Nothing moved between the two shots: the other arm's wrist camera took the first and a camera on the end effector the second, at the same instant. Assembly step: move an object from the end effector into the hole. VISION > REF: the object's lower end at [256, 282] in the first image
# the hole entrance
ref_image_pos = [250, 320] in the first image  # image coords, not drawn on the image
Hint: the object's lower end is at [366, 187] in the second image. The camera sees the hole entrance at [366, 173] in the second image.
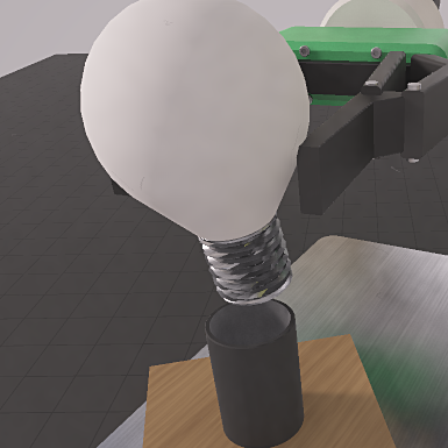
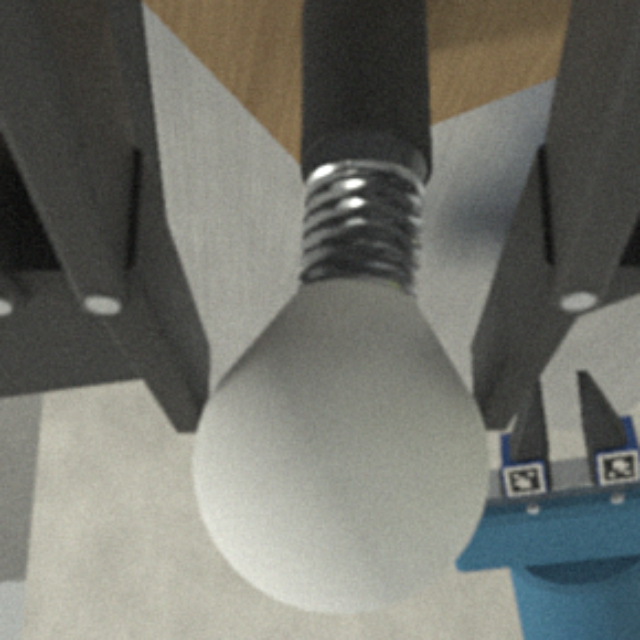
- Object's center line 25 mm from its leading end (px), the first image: [235, 219]
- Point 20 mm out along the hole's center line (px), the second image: [367, 252]
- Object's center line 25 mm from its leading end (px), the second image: [356, 300]
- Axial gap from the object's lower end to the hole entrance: 0.96 cm
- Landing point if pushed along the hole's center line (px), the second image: [365, 148]
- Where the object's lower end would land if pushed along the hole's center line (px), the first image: [259, 306]
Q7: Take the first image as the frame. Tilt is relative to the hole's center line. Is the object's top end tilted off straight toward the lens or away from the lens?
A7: Toward the lens, 5 degrees.
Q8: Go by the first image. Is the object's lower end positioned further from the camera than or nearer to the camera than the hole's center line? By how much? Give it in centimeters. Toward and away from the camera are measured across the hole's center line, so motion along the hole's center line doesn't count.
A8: Further, 0.74 cm
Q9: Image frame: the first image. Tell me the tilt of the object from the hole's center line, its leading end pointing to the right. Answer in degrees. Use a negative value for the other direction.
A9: 9
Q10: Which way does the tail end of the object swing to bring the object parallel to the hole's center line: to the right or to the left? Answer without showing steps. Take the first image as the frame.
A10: Right
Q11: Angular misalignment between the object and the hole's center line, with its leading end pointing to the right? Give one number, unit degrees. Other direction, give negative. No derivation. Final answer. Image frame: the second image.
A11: 6
